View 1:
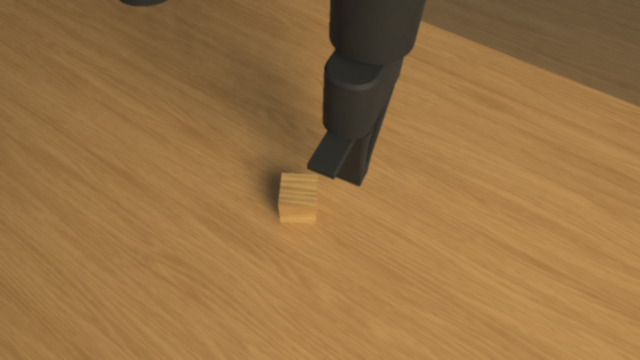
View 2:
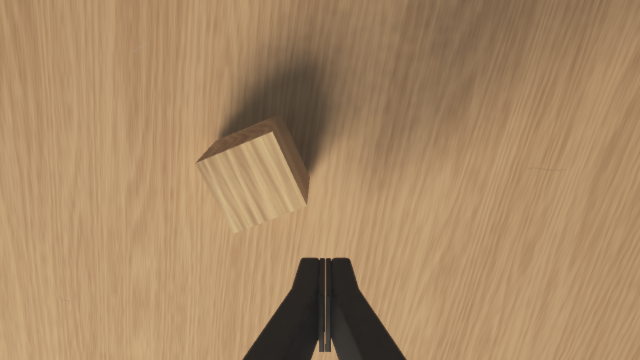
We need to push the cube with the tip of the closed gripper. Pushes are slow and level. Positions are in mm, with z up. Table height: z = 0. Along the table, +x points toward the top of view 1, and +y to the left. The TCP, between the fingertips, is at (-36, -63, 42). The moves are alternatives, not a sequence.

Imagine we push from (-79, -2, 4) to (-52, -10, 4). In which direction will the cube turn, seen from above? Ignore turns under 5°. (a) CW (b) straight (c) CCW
a

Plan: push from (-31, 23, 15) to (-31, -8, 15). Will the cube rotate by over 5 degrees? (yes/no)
yes

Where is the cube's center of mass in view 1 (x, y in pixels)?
(298, 198)

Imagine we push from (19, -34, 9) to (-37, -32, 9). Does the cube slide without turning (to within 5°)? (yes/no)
no

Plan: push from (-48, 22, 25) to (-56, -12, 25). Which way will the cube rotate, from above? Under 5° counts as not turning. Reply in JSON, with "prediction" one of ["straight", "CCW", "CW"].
{"prediction": "CCW"}

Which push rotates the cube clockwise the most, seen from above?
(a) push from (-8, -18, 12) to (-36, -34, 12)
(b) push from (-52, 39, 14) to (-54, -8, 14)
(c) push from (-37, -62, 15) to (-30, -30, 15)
(a)

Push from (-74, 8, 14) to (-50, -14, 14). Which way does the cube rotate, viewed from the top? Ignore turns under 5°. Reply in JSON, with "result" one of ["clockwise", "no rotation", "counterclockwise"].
{"result": "clockwise"}

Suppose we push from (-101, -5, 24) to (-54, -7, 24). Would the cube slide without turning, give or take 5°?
No
